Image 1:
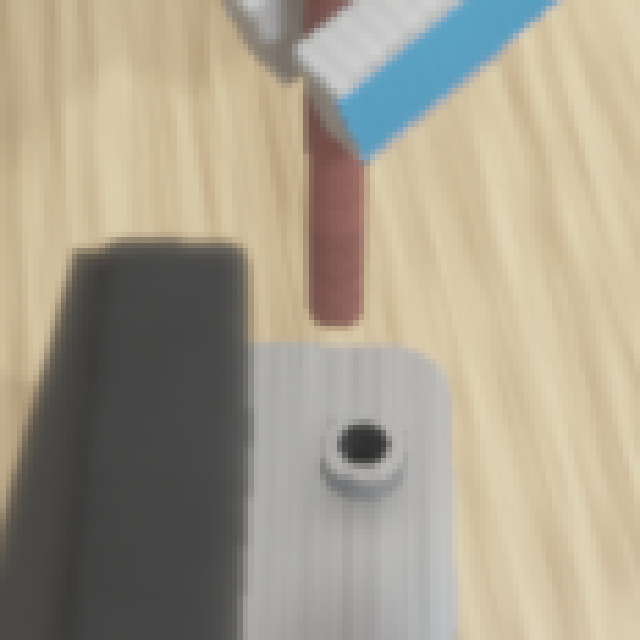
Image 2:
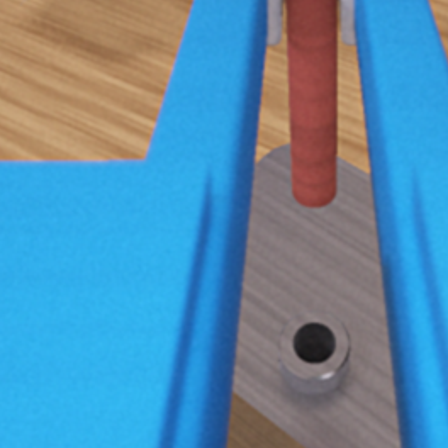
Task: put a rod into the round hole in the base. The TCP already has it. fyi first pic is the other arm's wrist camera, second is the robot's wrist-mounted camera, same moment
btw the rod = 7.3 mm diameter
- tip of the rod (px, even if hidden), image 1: [335, 311]
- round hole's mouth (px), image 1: [363, 444]
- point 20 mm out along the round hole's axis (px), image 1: [363, 361]
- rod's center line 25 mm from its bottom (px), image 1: [336, 181]
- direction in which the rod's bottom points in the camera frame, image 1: [0.01, 0.71, 0.70]
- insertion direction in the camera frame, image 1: [0.03, 0.71, 0.70]
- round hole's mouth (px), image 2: [314, 342]
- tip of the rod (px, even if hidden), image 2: [314, 193]
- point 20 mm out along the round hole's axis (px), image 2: [313, 271]
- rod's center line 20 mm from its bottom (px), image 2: [313, 104]
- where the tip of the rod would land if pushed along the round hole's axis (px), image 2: [315, 320]
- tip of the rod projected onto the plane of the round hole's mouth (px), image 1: [338, 458]
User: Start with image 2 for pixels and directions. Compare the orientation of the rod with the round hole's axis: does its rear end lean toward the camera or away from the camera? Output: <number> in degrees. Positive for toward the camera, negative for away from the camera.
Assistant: 1
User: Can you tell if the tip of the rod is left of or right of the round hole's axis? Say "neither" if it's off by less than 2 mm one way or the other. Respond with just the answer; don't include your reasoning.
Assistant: neither
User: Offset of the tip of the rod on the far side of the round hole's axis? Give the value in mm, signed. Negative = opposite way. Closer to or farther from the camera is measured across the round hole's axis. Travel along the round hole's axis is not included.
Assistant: 4.2
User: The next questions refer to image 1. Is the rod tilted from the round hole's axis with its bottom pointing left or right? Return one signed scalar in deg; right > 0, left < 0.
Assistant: -1
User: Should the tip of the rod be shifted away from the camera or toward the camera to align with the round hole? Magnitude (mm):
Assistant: away, 2.3 mm
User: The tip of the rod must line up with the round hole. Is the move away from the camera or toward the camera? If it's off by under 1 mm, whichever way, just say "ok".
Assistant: away
